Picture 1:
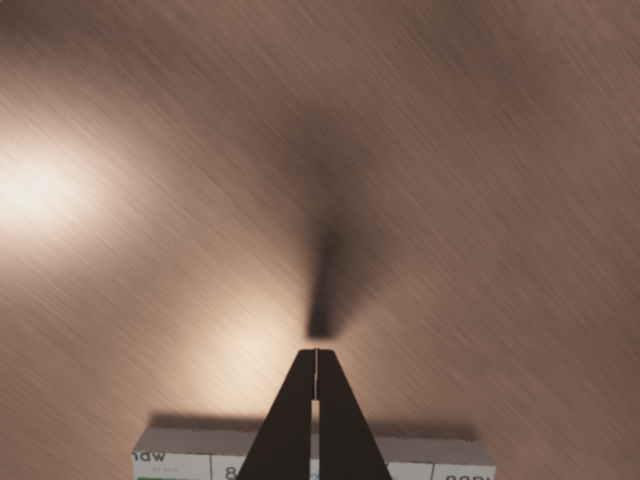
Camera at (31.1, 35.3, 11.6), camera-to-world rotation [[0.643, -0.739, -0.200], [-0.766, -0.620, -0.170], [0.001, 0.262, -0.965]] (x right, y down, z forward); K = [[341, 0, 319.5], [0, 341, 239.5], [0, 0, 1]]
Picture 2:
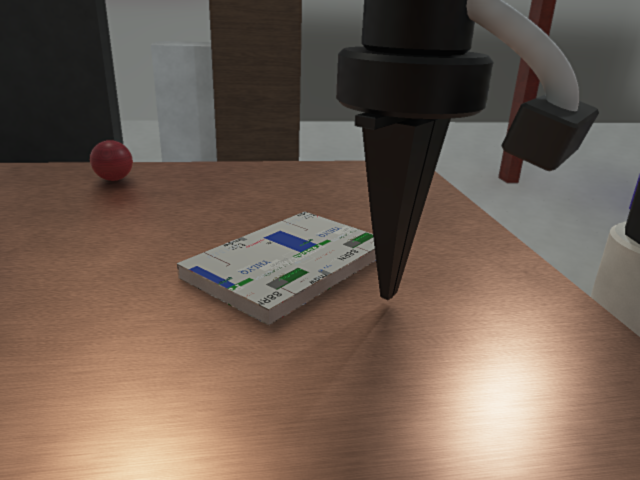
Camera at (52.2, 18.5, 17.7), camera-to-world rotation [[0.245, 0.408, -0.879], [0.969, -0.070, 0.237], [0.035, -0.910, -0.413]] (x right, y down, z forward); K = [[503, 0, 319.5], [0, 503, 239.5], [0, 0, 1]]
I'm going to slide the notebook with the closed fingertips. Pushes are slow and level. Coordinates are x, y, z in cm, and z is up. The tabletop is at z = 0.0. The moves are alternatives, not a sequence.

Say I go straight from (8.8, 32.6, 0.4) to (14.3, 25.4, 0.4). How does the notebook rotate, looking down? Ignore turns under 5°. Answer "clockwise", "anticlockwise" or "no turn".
anticlockwise

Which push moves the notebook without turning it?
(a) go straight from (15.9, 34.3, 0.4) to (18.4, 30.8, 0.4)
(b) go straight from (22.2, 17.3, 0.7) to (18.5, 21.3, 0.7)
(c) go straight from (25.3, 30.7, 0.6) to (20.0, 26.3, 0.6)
(c)

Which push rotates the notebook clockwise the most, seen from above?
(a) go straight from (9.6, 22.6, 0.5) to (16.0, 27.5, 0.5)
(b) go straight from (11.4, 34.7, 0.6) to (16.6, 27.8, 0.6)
(a)

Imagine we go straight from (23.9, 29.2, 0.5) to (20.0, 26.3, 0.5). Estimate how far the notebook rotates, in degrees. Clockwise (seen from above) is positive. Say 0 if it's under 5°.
0

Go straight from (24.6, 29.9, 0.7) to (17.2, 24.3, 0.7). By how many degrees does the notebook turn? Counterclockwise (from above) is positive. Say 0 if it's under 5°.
0

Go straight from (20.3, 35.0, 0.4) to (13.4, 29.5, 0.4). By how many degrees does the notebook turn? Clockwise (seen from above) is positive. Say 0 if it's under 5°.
-32

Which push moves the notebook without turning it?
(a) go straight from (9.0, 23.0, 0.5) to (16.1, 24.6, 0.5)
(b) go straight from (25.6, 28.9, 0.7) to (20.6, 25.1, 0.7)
(a)
